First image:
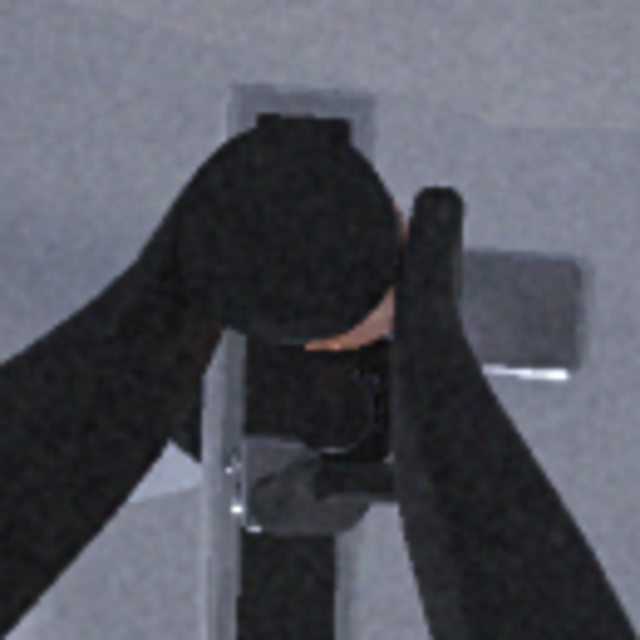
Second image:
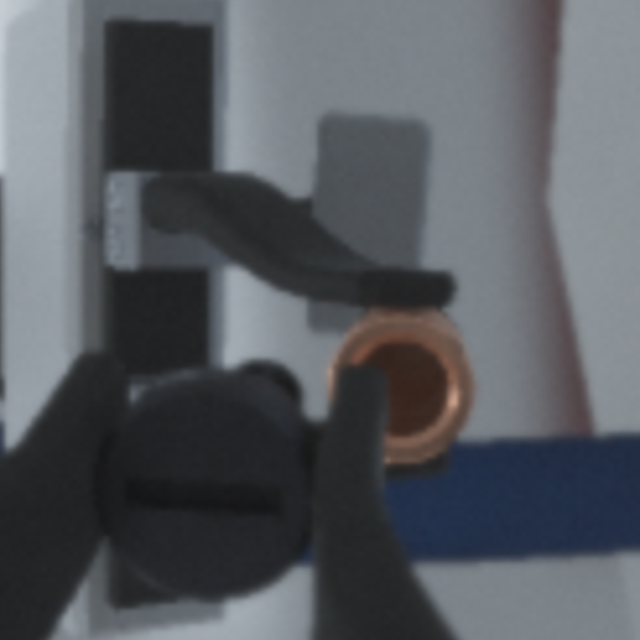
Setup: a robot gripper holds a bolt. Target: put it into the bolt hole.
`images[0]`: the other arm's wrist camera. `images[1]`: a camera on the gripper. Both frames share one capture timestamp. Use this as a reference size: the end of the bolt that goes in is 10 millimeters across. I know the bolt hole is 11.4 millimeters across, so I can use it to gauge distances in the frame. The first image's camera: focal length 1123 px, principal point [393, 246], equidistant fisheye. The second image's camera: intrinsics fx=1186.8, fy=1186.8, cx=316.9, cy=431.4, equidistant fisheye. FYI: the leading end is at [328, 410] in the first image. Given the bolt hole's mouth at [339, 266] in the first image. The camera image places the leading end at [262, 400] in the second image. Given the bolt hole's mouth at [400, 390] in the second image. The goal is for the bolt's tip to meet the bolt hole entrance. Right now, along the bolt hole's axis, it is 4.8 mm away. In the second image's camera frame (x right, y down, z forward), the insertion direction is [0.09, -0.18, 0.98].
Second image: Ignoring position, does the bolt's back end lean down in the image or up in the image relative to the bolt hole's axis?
Down
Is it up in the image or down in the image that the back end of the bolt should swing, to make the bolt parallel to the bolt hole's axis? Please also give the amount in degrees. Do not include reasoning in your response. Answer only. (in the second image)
Up, 3 degrees
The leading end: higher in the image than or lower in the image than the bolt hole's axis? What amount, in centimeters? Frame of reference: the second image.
Lower, 0.07 cm
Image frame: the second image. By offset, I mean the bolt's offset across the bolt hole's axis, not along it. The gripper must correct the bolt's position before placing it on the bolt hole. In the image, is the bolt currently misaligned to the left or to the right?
To the left
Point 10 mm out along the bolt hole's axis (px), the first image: [351, 273]
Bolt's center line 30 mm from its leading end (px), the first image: [352, 397]
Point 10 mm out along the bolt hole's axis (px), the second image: [399, 404]
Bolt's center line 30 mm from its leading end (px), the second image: [221, 468]
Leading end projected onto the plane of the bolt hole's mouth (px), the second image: [268, 394]
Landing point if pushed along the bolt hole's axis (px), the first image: [322, 412]
